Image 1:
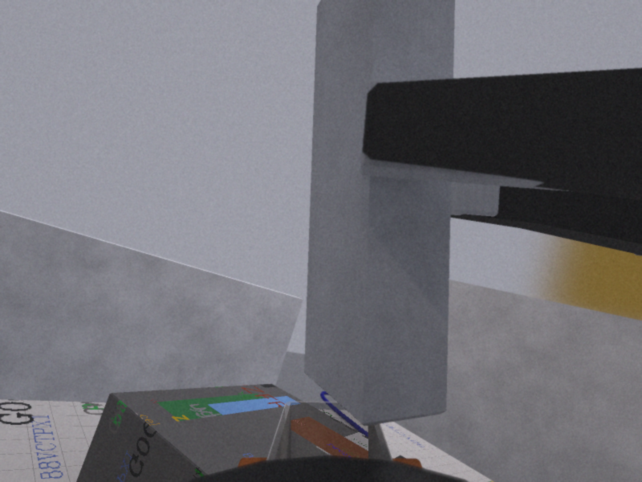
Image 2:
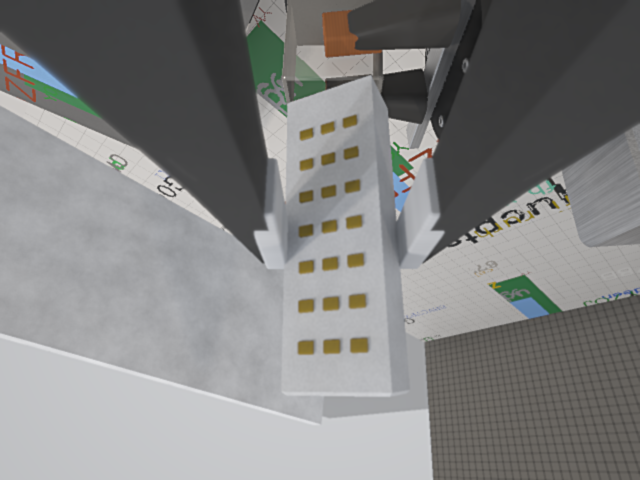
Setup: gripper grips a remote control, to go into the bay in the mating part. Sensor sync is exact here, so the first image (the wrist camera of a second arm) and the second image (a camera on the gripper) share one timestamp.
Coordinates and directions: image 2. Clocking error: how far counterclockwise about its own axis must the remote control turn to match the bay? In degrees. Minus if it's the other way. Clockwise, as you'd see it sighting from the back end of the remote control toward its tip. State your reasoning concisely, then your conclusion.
Across its tip, its midline runs from (302, 115) to (377, 91)
Matched to the bay, that would run from (297, 105) to (378, 102)
So it's rolled about 23° counterclockwise
So: -23

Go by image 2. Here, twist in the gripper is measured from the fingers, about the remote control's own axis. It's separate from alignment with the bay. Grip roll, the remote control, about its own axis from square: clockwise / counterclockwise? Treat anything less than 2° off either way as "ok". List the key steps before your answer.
Across its tip, its midline runs from (302, 115) to (377, 91)
Square in the fingers, that would run from (297, 104) to (378, 103)
So it's rolled about 26° counterclockwise
So: counterclockwise

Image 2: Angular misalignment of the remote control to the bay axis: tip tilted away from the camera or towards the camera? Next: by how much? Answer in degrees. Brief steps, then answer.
If it were straight, the remote control would be seen about 54° from end-on
It's seen about 52° from end-on
Its back end leans 54 - 52 = 2° towards the camera, so its tip points away from the camera
So: 2° away

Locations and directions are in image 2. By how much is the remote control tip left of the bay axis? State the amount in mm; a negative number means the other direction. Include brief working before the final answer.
Tip at (338, 104), bay at (332, 98)
Gap along the axis ≈ 8.8 mm
Pushed straight in, it lands at (338, 84)
Its miss has a component of 5.5 px right
Scale that way ≈ 2.53 px/mm
Offset = 5.5 / 2.53 = 2.2 mm
So: -2.2

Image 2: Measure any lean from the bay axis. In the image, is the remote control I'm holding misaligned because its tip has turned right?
No

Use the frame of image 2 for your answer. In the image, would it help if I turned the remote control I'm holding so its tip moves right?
Yes

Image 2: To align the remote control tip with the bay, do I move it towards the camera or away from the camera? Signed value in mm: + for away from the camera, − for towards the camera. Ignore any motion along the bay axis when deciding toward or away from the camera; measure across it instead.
8.8

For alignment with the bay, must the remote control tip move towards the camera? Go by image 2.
no
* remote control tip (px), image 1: (366, 393)
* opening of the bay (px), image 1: (329, 427)
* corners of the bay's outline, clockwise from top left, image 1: (290, 402), (367, 402), (386, 464), (273, 464)
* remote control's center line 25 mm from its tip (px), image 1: (369, 287)
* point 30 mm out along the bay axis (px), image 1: (328, 301)
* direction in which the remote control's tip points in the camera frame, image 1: [-0.03, 1.00, -0.04]
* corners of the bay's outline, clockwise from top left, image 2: (286, 80), (378, 80), (373, 115), (292, 115)
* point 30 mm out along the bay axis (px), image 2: (330, 165)
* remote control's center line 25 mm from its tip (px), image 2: (339, 162)
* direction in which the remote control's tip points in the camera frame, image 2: [-0.01, -0.94, 0.33]
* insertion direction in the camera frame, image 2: [0.03, -0.96, 0.29]
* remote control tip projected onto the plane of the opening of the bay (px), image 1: (366, 431)

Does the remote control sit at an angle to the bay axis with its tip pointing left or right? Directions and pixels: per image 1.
left

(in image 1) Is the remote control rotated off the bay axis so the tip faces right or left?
left
